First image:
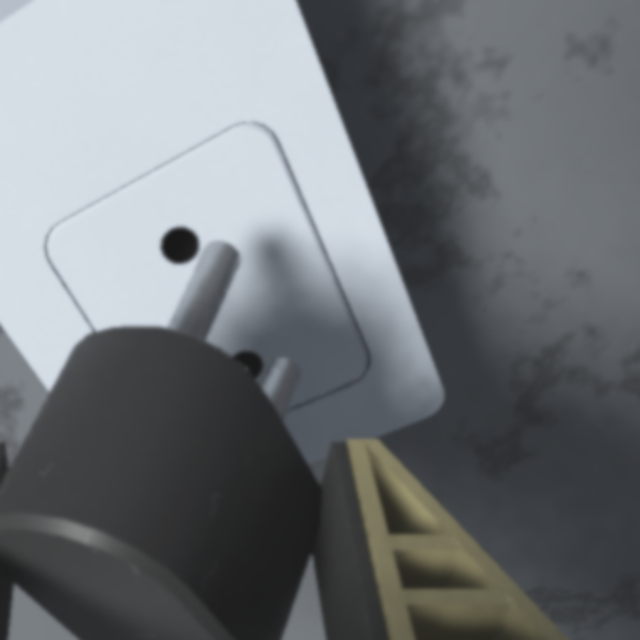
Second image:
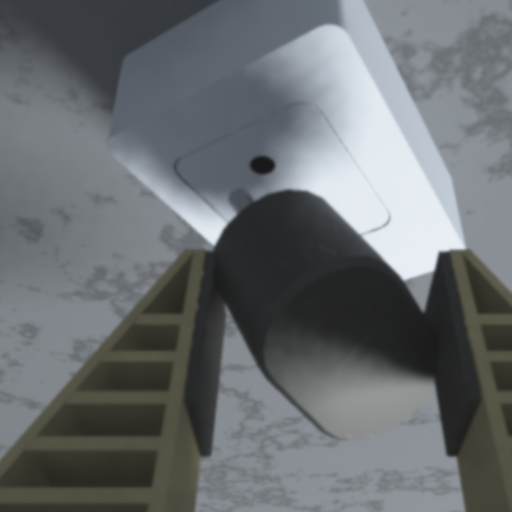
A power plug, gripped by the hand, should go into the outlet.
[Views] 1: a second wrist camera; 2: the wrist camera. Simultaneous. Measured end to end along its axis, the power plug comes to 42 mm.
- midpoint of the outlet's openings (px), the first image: (214, 309)
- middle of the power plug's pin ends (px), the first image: (257, 313)
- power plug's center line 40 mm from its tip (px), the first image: (132, 605)
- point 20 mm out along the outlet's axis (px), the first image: (221, 395)
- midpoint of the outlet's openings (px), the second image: (288, 195)
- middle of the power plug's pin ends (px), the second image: (265, 232)
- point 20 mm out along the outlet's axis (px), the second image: (290, 279)
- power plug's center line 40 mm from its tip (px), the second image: (354, 353)
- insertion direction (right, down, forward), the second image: [-0.03, -0.86, 0.52]
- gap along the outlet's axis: 7 mm
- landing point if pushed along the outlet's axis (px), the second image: (265, 206)
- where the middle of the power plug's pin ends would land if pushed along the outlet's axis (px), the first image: (253, 287)

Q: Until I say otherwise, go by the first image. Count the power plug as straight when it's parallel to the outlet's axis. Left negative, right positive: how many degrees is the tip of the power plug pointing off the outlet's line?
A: 24°

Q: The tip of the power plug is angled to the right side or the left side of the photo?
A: It is angled to the right side.

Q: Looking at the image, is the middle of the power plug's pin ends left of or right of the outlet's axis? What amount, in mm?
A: right, 5 mm

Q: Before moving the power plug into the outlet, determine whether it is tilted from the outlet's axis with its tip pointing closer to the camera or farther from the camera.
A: closer

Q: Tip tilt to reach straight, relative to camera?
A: 18° away from the camera.

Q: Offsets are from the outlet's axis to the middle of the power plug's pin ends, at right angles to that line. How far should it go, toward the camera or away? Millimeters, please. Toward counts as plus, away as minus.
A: -2 mm

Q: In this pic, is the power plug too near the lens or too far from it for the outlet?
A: Too near

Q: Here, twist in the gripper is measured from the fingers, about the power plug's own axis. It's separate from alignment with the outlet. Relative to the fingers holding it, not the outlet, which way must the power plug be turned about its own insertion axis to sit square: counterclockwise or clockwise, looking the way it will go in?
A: Clockwise

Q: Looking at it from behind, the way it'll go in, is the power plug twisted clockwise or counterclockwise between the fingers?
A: counterclockwise

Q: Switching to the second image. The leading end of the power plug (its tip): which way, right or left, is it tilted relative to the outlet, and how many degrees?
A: Left, 20°

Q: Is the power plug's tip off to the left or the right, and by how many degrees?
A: The left, 20°

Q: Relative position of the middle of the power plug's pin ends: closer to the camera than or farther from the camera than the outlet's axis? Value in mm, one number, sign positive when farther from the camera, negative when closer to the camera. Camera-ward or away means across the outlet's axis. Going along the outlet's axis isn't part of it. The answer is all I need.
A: 3

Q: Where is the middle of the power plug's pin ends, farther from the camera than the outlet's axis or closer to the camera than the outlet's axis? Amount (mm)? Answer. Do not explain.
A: farther, 3 mm

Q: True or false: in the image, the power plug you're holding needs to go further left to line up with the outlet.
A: False

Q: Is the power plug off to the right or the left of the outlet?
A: It's off to the left.
